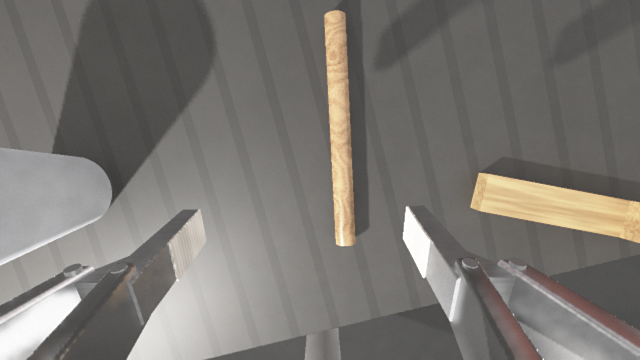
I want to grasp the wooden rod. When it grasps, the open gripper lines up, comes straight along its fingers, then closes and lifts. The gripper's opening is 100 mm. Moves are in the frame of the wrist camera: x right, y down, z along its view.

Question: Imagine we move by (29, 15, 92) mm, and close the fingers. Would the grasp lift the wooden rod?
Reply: Yes

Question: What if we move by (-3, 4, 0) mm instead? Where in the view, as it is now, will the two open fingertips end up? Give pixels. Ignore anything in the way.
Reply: (198, 234) and (398, 231)

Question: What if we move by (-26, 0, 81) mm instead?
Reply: (214, 208) and (339, 206)

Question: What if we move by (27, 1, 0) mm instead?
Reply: (257, 226) and (458, 223)

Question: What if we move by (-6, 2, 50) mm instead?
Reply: (225, 216) and (372, 214)

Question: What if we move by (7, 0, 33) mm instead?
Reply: (238, 216) and (399, 213)

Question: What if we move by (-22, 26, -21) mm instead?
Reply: (130, 294) and (367, 291)

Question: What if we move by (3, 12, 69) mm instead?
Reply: (247, 225) and (380, 223)

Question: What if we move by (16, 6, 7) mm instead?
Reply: (240, 234) and (431, 231)
